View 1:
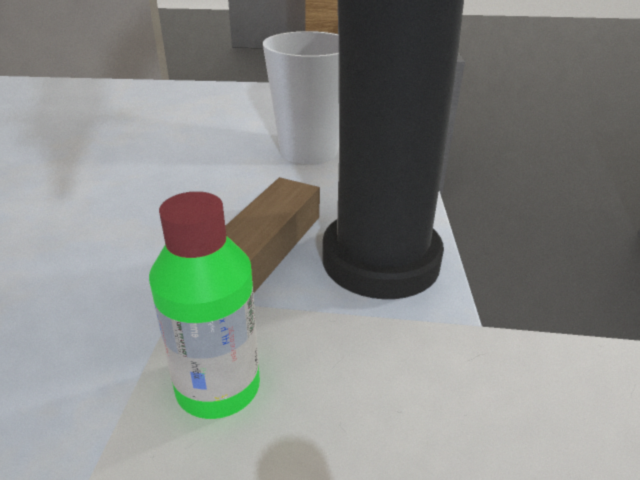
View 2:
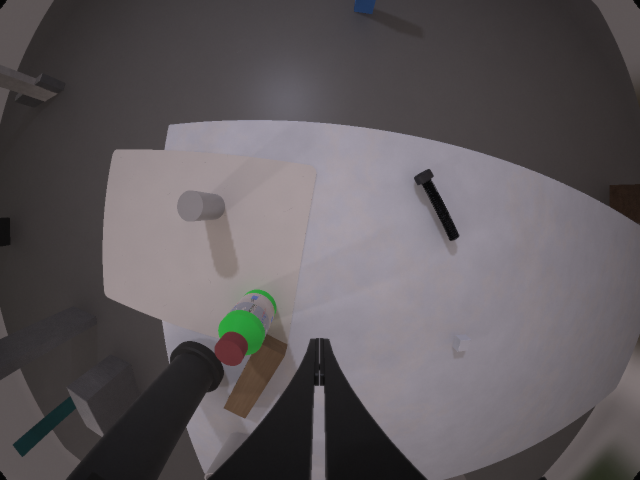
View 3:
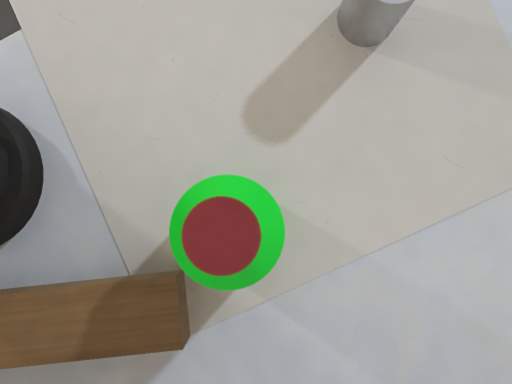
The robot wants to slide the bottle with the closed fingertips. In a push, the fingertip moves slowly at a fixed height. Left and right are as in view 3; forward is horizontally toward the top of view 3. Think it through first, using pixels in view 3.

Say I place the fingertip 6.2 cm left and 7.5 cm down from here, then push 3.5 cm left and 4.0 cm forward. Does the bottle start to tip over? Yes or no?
Center of mass: (230, 229)
Path: (308, 335) to (212, 223)
The push is 11.2 cm up, and the edge of the base is 2.4 cm past the center of mass.
Tipping takes table friction over about 0.2, and most tables have more.
Answer: Yes
